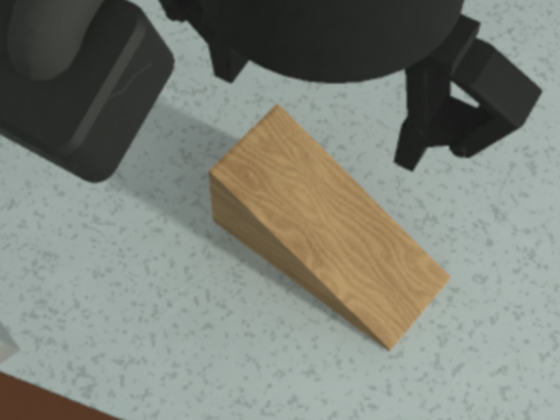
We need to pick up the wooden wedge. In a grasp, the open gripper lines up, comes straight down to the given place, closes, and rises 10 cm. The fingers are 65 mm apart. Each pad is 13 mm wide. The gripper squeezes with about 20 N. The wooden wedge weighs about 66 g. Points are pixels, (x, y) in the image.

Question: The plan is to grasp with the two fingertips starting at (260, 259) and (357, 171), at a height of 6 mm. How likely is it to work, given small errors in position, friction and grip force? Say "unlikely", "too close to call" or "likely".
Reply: likely
